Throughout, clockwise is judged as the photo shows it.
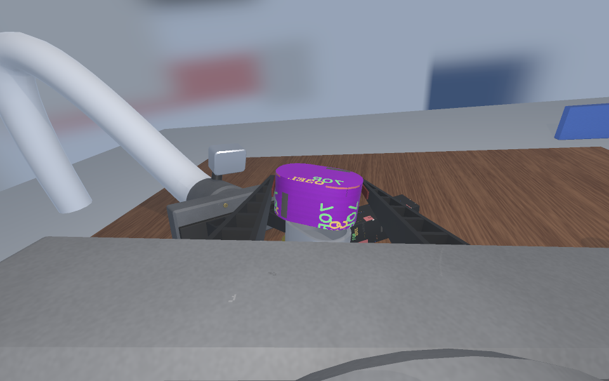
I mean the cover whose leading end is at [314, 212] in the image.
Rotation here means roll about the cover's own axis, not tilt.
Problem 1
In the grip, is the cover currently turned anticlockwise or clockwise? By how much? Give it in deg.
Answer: clockwise, 18 deg
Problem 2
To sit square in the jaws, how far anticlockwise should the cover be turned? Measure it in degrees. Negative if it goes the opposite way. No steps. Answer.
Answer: +18
